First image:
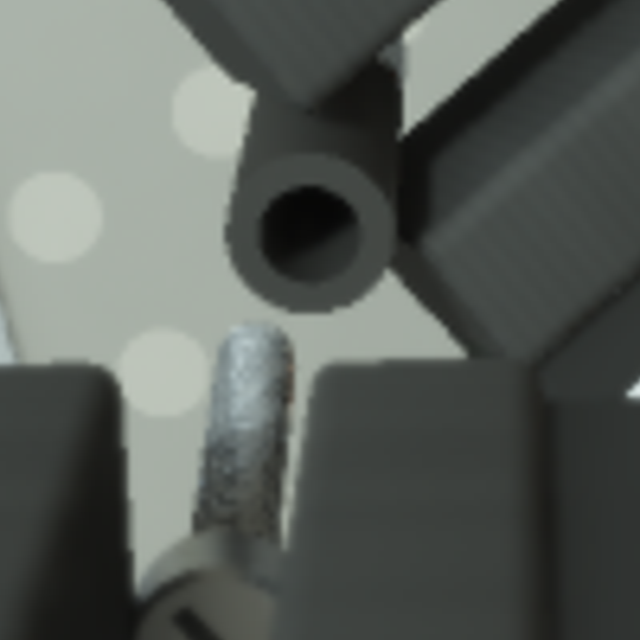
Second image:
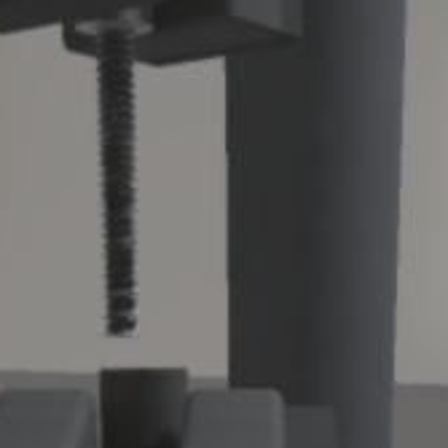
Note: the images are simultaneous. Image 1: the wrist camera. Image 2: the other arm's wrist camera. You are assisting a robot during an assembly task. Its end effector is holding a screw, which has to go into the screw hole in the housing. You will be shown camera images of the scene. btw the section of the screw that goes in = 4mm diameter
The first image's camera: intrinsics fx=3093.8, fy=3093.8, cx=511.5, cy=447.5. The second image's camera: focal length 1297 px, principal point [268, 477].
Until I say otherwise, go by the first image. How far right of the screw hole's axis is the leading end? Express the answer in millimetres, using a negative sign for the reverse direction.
-1.7
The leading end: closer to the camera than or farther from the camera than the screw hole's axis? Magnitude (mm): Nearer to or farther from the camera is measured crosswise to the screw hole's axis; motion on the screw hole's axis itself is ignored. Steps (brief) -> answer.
The first image: leading end at [257, 357], screw hole at [310, 235]
The second image: leading end at [121, 337], screw hole at [143, 368]
Let g be the gap along the axis, d the offset away from the first image's camera, and s the offset to the right in the first image
s ≈ -1.7 mm
In the first image it looks 6.4 mm out along the axis: 0.32 g + 0.95 d + 0.02 s = 6.4
In the second image it looks 3.1 mm out along the axis: 1.0 g + 0.03 d - 0.02 s = 3.1
Solving: g = 2.9 mm, d = 5.8 mm
Final answer: Farther, 5.8 mm
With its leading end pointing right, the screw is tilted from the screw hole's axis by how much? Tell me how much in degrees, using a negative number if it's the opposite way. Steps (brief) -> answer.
Leading end at [257, 357]
30 mm back along its center line: [225, 616]
If it were straight, that would be at [212, 617]
The difference has a component of 12.4 px right
At about 24.57 px/mm, that's 12.4 / 24.57 = 0.5 mm
Its back end leans asin(0.5 / 30) = 1° that way, so its leading end points left
Final answer: -1
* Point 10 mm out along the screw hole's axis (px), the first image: [300, 302]
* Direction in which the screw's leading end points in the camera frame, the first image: [-0.03, -0.38, 0.92]
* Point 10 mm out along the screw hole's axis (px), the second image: [142, 263]
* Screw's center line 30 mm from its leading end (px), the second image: [114, 27]
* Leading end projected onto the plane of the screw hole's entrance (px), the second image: [122, 366]
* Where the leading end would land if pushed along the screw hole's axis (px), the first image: [260, 337]
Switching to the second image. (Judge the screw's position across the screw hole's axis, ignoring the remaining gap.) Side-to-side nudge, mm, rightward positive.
2.1 mm
